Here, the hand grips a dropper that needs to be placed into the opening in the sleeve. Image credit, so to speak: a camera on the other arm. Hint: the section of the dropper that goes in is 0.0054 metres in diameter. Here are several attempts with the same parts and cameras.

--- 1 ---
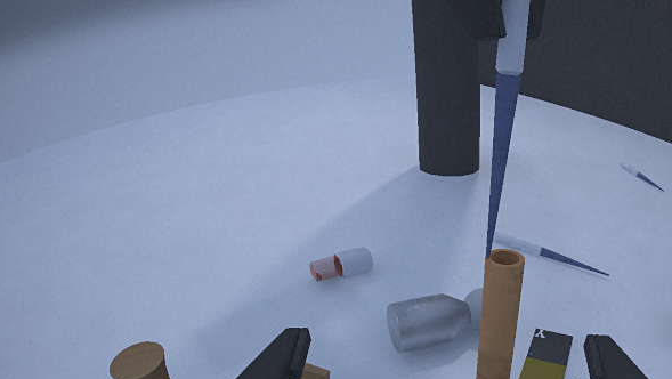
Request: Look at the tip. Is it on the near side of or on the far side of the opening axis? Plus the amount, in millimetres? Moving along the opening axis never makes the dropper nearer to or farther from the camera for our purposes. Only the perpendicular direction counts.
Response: 1 mm to the near side
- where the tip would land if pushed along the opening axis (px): (487, 258)

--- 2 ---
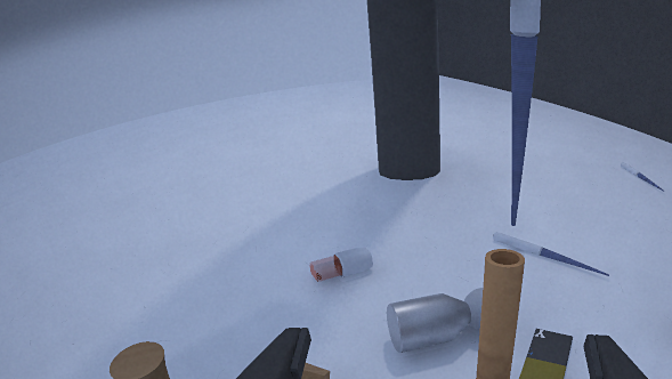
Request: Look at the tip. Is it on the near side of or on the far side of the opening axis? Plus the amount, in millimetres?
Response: 1 mm to the near side
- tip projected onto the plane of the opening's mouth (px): (510, 260)

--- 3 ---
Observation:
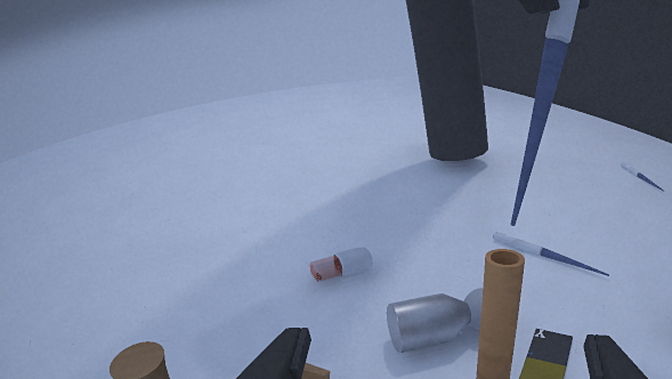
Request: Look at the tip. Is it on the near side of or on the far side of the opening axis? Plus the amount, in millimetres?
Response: 3 mm to the near side
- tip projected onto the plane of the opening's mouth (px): (508, 264)

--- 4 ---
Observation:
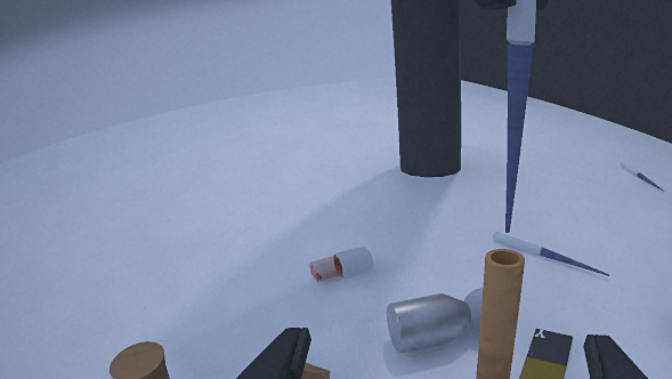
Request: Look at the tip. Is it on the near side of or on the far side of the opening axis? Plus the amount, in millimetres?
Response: 0 mm
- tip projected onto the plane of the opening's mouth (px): (505, 257)

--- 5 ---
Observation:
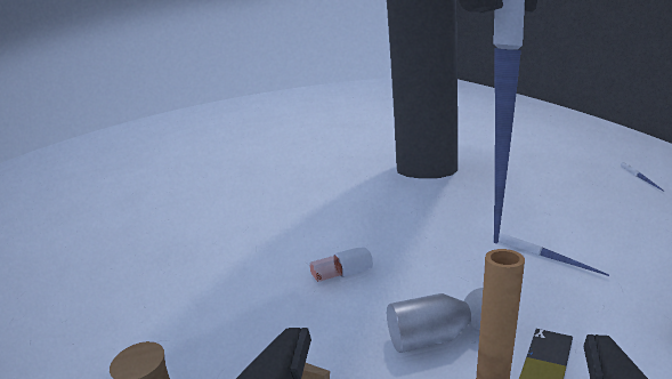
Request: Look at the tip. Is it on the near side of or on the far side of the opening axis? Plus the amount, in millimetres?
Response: 5 mm to the near side
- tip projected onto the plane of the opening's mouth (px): (494, 265)

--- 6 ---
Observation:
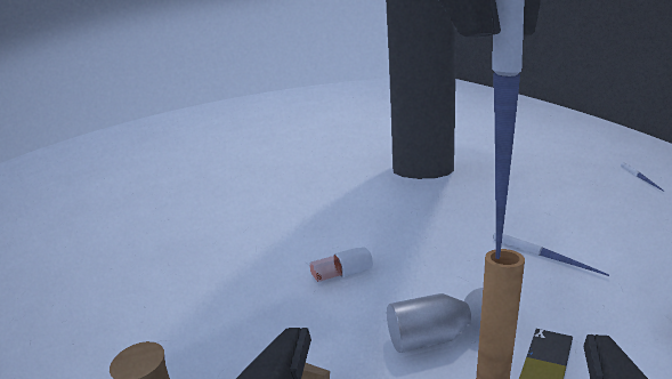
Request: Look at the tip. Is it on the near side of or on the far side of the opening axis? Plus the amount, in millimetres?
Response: 3 mm to the near side
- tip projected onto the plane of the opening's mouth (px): (497, 261)

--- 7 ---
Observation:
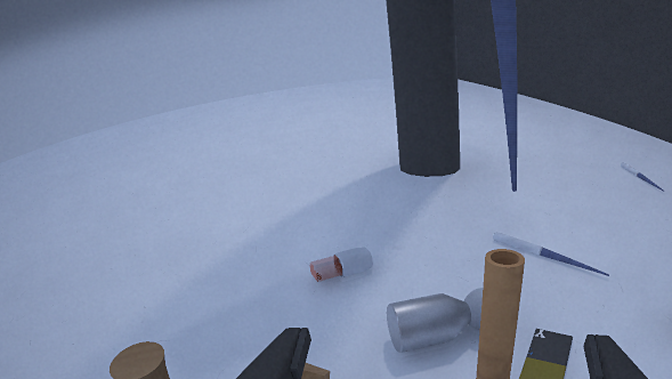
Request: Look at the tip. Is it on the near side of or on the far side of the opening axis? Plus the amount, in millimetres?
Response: 1 mm to the far side
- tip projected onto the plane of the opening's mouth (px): (508, 255)

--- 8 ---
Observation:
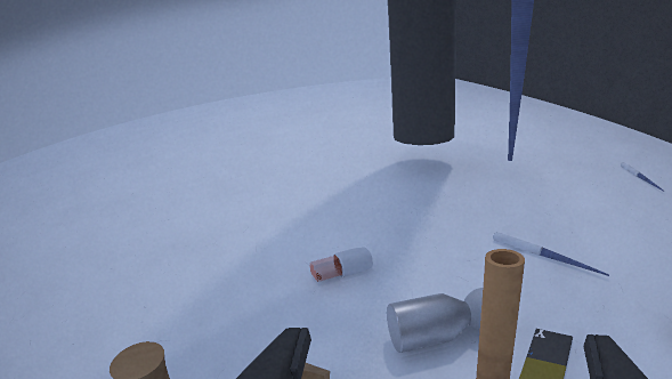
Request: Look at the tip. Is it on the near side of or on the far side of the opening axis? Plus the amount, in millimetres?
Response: 3 mm to the far side
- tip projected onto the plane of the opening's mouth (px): (502, 251)
